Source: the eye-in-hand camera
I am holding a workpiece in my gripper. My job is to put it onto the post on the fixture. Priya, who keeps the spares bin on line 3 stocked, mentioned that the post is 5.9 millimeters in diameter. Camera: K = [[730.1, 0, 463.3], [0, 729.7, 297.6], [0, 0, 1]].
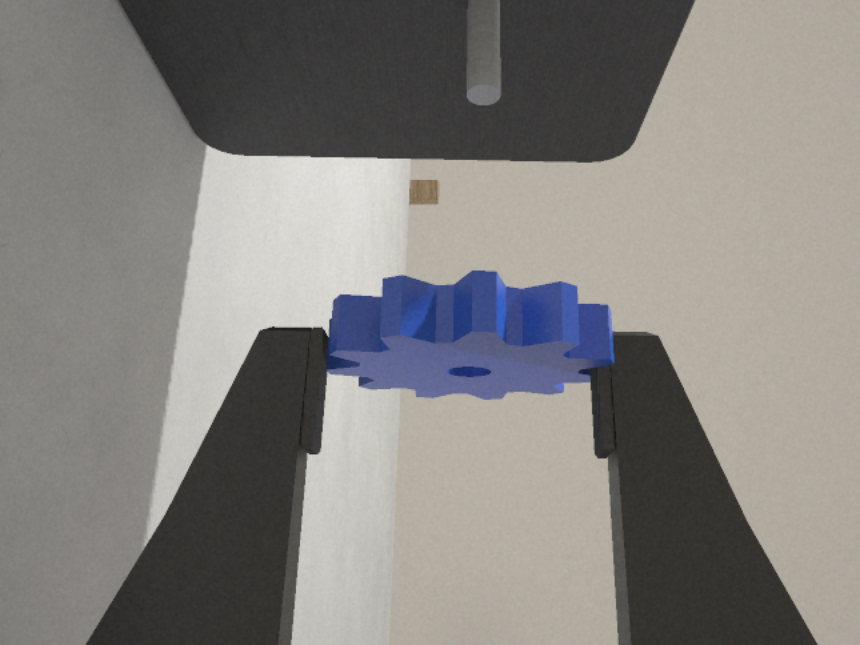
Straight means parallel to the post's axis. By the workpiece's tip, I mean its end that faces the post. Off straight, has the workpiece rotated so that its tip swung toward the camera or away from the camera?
Toward the camera
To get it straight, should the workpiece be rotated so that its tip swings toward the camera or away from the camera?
Away from the camera
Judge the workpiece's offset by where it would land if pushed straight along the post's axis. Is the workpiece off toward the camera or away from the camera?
toward the camera
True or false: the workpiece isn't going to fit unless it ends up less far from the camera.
False
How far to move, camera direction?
4 mm away from the camera.
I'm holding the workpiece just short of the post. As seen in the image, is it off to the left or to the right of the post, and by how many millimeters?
To the left, 2 mm
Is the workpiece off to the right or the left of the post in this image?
The left
